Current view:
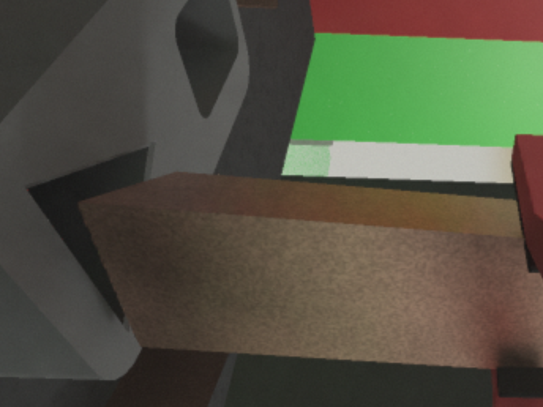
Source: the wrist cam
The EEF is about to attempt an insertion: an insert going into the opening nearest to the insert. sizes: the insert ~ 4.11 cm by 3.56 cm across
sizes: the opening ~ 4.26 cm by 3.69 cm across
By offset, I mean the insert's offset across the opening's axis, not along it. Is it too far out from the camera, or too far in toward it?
Too far in toward the camera, 3.0 mm.
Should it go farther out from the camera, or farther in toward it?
Farther out from the camera, 3.0 mm.
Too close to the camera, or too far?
Too close.
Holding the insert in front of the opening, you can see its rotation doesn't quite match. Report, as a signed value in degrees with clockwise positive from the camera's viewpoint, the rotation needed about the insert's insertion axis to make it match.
-5 degrees
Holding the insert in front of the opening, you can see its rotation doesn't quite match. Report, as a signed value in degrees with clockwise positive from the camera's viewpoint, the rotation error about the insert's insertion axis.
+5 degrees
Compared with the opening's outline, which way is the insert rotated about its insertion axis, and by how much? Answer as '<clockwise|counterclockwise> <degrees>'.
clockwise 5
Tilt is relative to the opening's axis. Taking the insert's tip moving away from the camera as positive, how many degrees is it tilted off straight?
-3°
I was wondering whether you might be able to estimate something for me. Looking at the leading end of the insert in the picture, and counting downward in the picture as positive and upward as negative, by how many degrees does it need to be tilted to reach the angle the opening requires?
+3°
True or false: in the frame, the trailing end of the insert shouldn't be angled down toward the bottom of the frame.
True
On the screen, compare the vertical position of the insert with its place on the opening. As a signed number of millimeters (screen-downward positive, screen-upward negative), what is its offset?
+3.8 mm
